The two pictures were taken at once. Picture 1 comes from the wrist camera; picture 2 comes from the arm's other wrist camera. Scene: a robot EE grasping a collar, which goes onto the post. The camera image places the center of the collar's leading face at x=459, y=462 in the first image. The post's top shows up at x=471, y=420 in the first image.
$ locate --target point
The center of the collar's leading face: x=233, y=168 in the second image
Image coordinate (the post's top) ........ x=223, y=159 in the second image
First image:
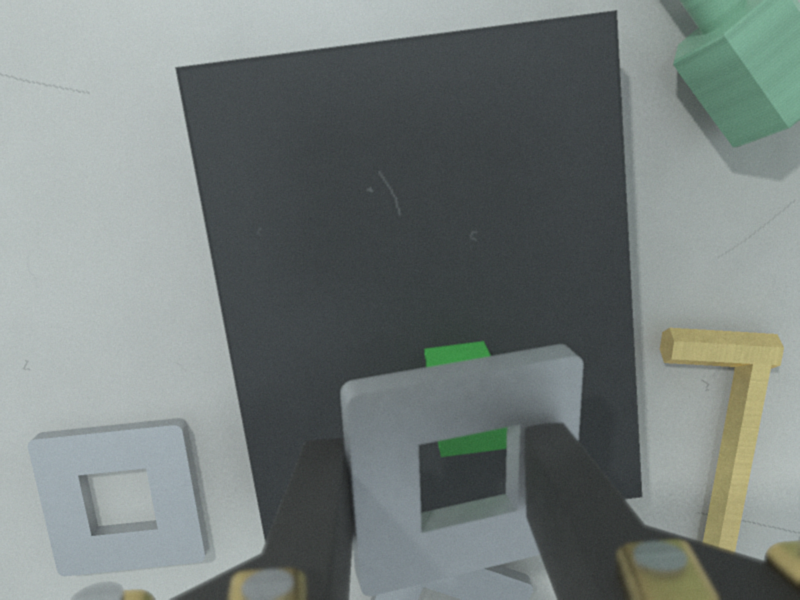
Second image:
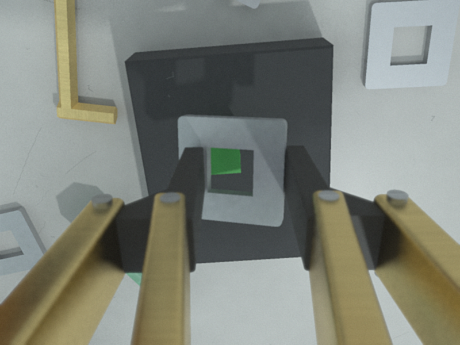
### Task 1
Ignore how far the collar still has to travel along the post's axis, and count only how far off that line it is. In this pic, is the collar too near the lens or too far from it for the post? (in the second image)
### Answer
Too near

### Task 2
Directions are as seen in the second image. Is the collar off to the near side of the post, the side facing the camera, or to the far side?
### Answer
near

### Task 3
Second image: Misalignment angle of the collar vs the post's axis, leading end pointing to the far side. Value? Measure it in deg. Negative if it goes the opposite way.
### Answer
9

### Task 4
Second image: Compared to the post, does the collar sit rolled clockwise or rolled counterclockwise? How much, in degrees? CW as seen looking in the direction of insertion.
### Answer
clockwise, 3°

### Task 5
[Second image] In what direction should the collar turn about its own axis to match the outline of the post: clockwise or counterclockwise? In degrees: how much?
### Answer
counterclockwise, 3°

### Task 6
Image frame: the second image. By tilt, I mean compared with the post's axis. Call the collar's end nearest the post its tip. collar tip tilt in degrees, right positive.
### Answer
14

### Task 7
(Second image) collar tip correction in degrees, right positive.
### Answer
-14
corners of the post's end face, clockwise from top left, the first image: x=433, y=392, x=503, y=383, x=509, y=448, x=441, y=456
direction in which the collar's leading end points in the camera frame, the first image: [-0.28, -0.36, 0.89]
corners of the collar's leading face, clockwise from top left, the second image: x=182, y=114, x=287, y=118, x=283, y=222, x=185, y=212
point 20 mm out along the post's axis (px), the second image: x=222, y=185
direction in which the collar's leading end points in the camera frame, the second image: [0.25, -0.27, 0.93]
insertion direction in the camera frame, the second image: [0.00, -0.43, 0.90]
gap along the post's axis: 0.011 m
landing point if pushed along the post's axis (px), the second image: x=232, y=154
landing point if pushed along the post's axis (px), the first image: x=452, y=431
